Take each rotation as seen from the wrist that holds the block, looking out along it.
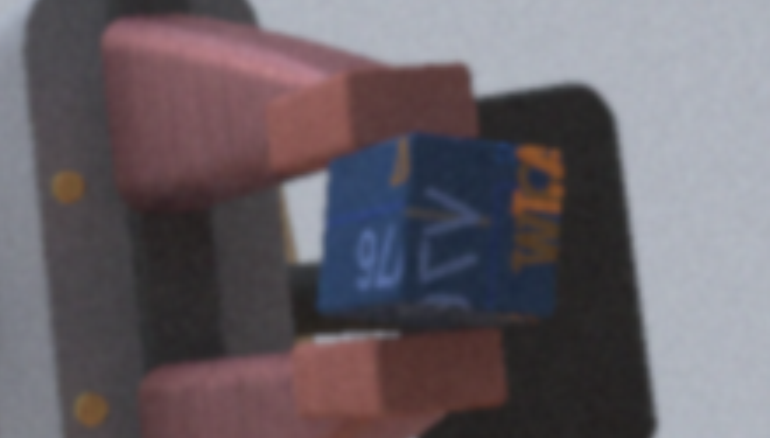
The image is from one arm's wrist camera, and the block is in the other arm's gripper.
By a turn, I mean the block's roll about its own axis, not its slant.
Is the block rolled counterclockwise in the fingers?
yes
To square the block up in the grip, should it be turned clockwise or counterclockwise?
clockwise
